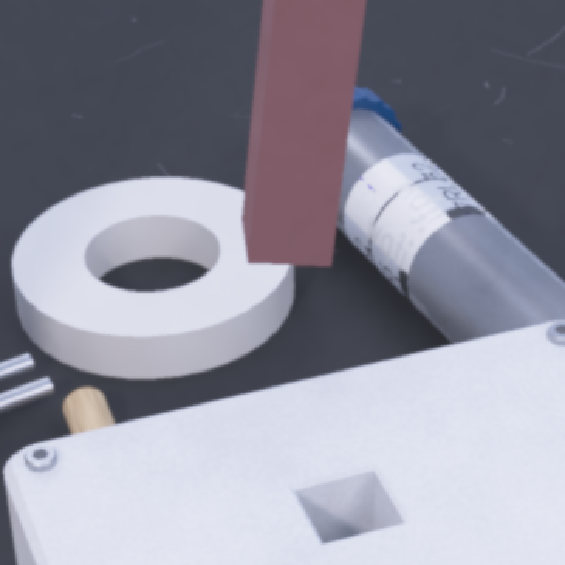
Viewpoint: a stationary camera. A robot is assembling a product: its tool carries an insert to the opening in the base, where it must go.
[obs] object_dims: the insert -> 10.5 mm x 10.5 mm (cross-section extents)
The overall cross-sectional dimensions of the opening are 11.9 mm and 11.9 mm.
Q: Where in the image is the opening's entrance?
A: (348, 503)
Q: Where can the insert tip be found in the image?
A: (285, 242)
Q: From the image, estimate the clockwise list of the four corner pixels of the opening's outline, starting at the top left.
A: (293, 487), (373, 467), (405, 520), (323, 541)
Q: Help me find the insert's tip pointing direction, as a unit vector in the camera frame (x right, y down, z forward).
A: [-0.08, 0.81, 0.58]
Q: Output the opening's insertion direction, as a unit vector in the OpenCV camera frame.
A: [0.05, 0.79, 0.61]
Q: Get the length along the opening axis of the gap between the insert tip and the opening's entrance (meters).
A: 0.042 m
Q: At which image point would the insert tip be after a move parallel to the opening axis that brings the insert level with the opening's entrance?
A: (294, 491)
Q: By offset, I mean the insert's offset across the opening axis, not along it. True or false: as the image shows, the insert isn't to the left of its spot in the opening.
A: False
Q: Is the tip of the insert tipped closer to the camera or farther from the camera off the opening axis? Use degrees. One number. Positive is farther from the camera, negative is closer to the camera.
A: -2.3
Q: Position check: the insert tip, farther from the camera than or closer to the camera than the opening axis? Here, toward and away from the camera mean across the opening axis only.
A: Farther
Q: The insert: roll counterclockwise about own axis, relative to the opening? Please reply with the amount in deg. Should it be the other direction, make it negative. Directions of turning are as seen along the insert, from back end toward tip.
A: -14.3
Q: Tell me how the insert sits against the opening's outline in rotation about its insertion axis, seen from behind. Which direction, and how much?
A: Clockwise, 14.3 degrees
